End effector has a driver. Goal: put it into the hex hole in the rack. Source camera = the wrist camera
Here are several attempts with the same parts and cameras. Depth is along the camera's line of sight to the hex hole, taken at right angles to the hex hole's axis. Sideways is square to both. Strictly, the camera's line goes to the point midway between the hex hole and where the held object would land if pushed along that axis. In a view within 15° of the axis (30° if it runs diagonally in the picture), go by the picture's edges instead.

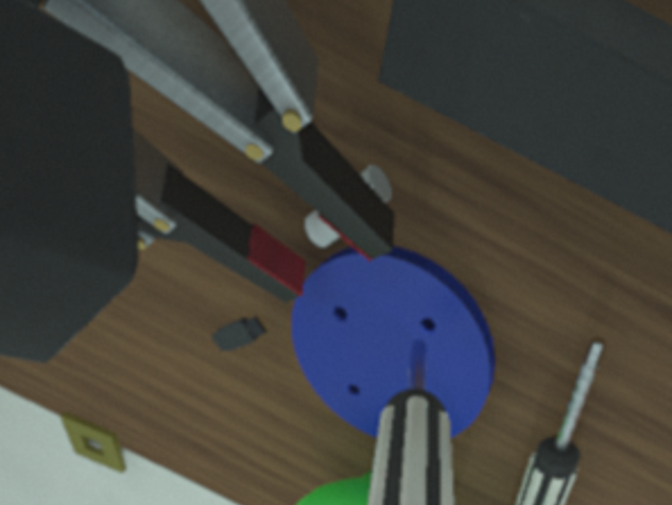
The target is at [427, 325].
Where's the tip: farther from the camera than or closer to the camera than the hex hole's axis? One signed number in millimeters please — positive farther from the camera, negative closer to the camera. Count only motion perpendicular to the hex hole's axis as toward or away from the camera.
-1.1
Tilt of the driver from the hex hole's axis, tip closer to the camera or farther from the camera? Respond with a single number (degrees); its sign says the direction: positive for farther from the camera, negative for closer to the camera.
17.5
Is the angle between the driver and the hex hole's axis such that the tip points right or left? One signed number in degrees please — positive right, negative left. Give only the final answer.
-10.7
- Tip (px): [418, 345]

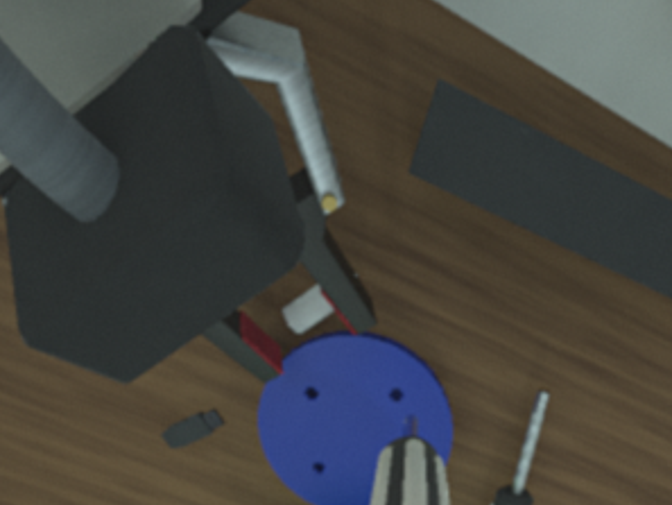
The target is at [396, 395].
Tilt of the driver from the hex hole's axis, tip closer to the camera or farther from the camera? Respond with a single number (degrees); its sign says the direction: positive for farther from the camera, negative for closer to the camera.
8.4
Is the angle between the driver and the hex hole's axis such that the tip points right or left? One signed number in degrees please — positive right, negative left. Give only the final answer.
0.0
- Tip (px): [411, 420]

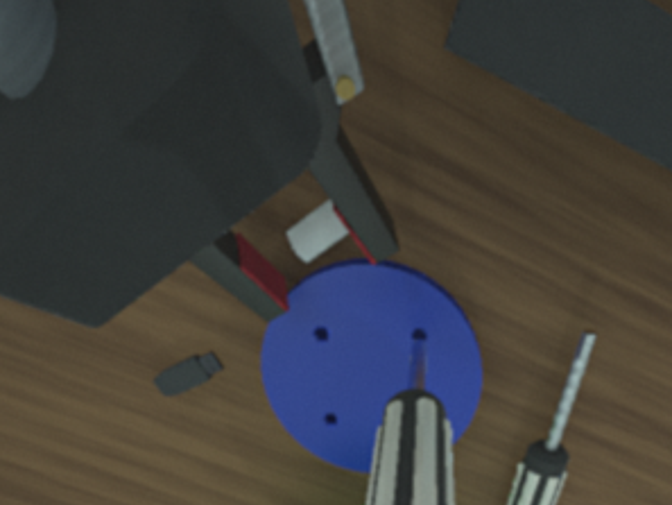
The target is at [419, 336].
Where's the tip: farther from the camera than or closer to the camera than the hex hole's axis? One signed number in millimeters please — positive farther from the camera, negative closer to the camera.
0.0
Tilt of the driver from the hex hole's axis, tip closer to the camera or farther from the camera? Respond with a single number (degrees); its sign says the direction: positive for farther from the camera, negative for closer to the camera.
0.0
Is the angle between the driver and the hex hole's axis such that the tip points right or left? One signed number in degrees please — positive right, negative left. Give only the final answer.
0.0
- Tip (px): [418, 345]

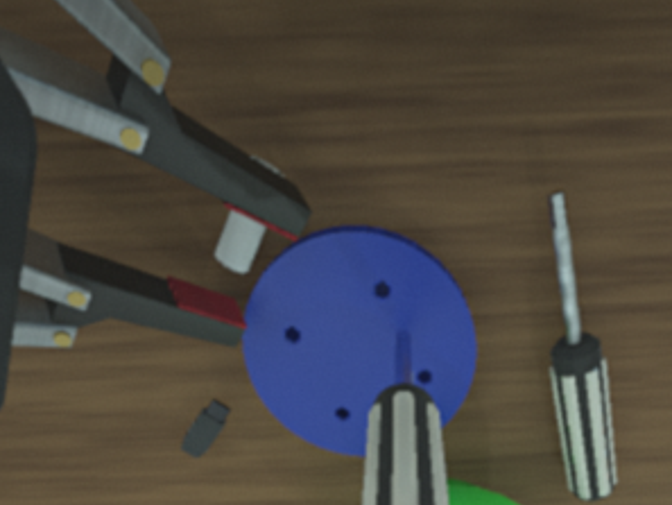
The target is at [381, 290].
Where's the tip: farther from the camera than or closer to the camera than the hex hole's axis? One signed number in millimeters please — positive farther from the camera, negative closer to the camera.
14.4
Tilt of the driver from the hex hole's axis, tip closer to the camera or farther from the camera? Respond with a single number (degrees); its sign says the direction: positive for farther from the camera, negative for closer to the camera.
-0.5
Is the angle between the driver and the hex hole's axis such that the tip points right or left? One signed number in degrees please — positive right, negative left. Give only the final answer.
0.5
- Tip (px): [402, 336]

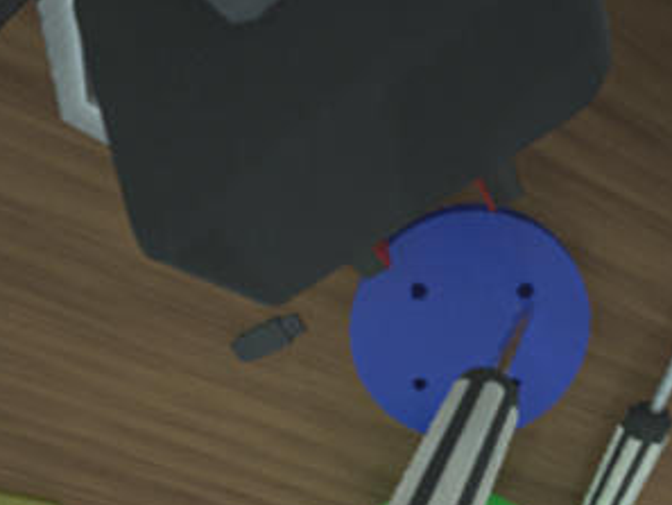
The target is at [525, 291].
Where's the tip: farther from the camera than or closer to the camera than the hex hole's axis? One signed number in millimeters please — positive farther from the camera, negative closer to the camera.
1.4
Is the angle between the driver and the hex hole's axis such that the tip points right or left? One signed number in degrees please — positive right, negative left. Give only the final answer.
18.5
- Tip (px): [527, 306]

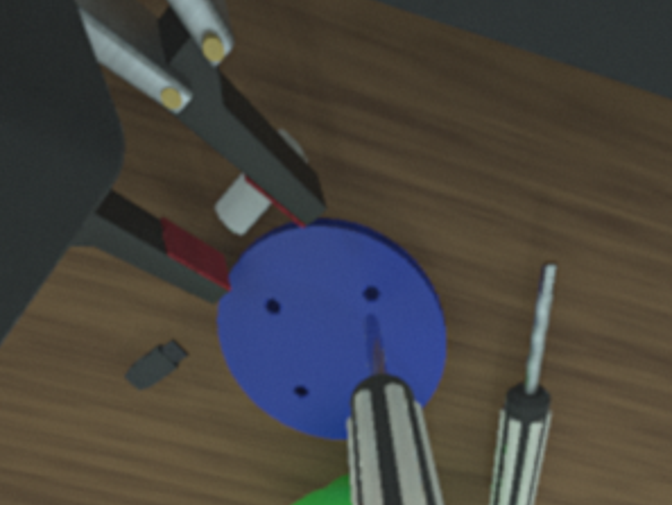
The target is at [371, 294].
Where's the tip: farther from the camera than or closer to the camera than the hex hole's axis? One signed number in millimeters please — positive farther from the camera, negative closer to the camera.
3.9
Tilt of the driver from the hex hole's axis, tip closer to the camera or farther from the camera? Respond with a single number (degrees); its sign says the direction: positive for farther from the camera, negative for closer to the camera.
2.7
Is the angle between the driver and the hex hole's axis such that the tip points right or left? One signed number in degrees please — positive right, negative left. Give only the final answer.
-7.1
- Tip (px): [370, 320]

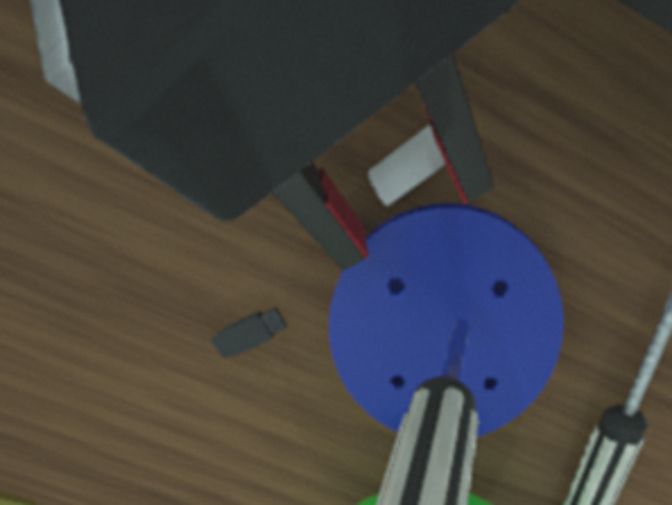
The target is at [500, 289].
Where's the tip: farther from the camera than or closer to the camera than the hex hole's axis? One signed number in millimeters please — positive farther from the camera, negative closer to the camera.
5.9
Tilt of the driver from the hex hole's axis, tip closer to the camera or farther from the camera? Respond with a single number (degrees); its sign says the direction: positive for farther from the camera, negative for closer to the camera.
-2.1
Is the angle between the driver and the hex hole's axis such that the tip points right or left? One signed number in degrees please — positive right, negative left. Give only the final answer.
8.4
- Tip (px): [461, 325]

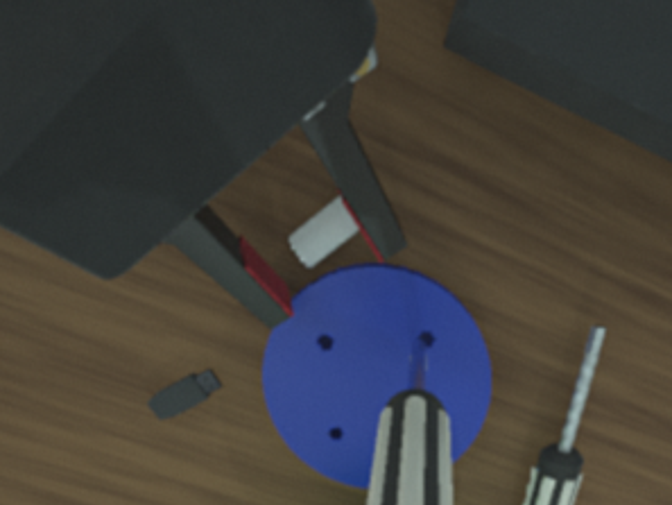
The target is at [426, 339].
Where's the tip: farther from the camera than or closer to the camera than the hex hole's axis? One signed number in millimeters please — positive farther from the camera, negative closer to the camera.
0.9
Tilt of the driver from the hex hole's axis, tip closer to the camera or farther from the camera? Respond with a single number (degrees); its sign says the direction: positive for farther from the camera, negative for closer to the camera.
-4.7
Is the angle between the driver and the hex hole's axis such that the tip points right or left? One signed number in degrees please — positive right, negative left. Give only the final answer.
4.9
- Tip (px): [418, 345]
